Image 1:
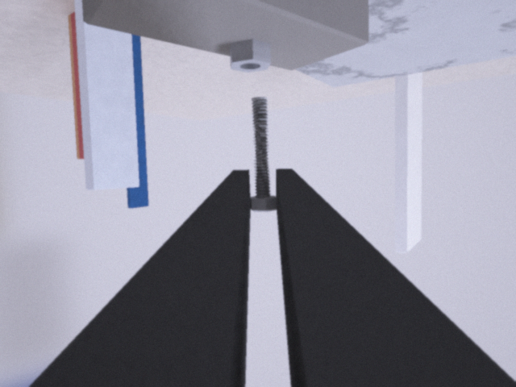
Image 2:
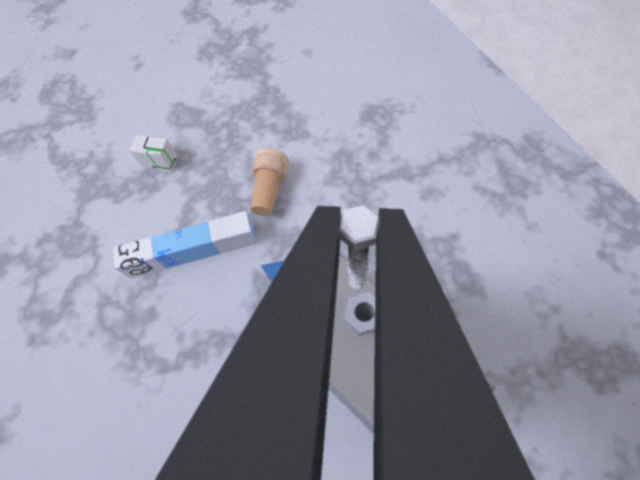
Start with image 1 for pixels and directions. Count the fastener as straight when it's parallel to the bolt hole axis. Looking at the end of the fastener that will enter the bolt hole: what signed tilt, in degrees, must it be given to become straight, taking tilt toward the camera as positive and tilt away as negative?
-3°
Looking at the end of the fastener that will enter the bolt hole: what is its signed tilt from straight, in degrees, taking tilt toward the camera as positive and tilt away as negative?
3°
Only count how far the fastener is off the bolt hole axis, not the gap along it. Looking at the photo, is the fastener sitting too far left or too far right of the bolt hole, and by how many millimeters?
Too far right, 2.9 mm
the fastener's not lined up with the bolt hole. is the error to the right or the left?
to the right
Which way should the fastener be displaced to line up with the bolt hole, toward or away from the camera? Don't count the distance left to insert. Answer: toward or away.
toward
